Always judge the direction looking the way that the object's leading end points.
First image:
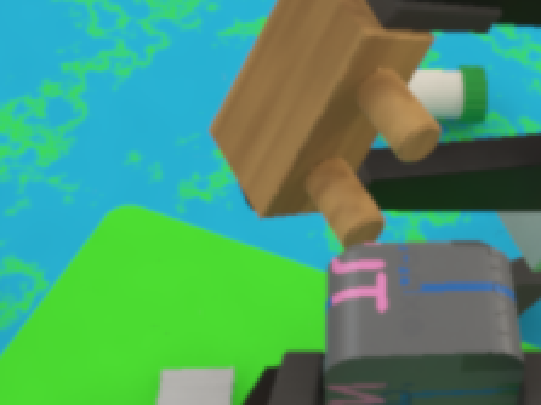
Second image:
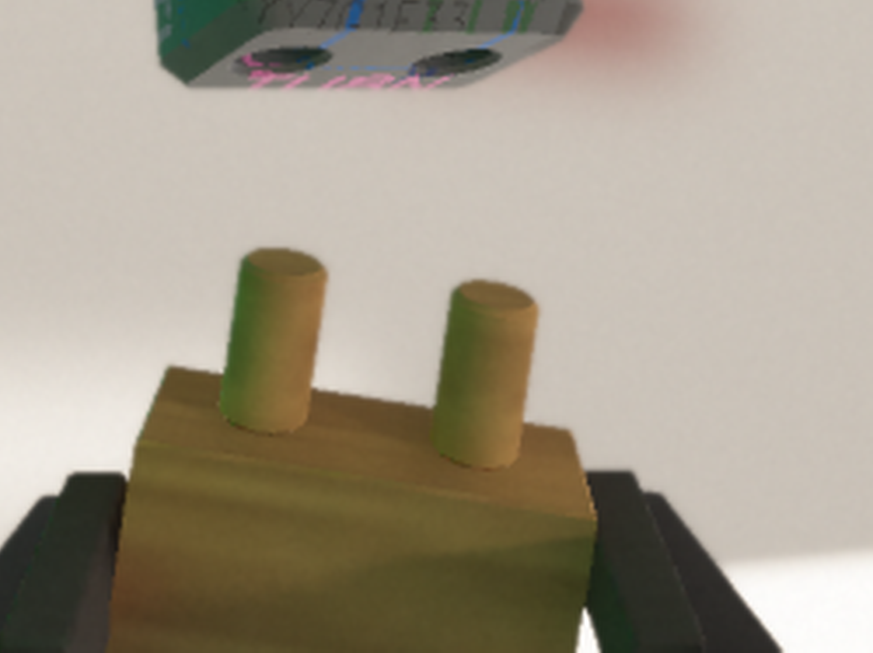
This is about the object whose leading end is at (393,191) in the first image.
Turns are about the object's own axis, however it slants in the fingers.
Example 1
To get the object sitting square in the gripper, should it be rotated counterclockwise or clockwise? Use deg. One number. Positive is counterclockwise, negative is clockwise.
-2
